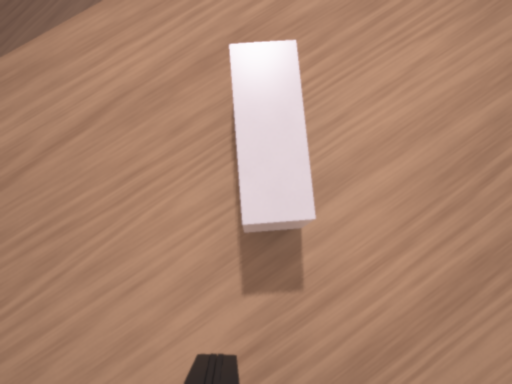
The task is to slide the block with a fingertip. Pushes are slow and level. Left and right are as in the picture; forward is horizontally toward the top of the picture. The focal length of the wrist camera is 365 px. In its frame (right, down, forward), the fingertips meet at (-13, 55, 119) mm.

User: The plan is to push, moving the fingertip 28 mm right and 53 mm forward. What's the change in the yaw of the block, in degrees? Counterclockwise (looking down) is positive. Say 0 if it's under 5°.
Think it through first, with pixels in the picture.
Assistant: The push goes from (217, 360) to (298, 198).
In the picture, it goes mostly up.
The center of mass is at (268, 143). Projected to the push's height, it's at (269, 138).
The push's line passes right of the center of mass.
Pushing up, right of the center of mass, turns it counterclockwise.
Answer: 8
